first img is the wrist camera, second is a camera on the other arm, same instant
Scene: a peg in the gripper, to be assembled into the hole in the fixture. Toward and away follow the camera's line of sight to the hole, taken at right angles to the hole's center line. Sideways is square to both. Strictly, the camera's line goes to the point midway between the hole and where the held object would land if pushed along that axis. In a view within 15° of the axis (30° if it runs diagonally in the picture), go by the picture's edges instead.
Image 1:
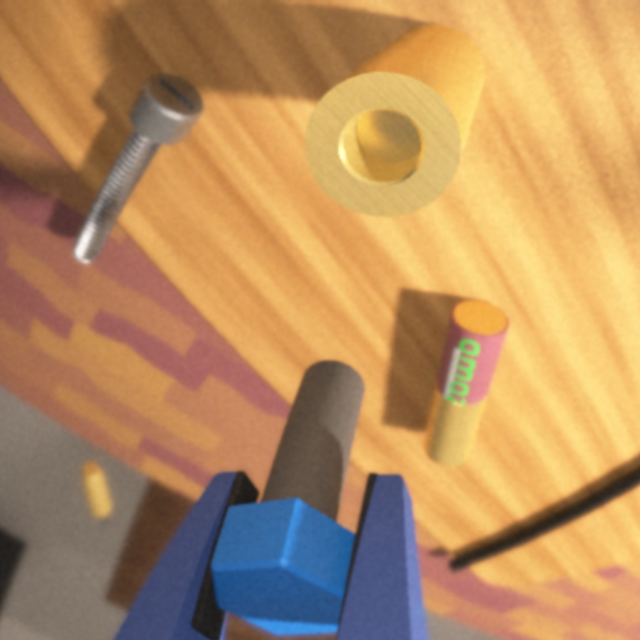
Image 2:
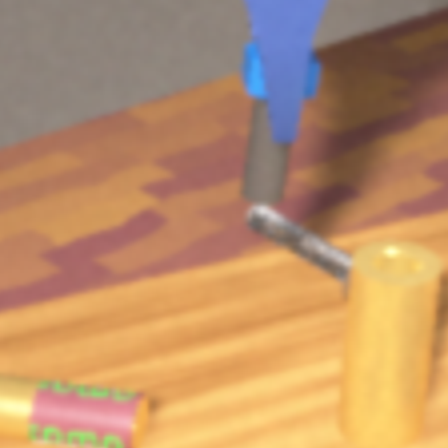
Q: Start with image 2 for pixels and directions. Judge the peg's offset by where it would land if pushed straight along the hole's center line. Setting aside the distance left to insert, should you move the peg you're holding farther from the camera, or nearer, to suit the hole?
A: Nearer

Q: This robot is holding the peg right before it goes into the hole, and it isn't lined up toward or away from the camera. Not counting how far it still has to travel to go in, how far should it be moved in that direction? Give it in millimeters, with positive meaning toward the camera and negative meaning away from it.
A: +6 mm

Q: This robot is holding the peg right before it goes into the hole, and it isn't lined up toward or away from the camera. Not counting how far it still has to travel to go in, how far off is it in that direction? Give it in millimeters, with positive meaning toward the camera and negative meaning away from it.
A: -6 mm

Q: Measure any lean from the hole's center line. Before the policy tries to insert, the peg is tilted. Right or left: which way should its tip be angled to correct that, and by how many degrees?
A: Right, 5 degrees

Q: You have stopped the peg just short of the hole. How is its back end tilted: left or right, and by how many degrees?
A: Right, 5°

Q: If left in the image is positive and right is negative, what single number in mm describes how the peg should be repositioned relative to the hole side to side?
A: -32 mm

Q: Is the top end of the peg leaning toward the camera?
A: Yes

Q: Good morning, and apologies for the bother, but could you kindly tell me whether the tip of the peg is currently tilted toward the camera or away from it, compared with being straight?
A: Away
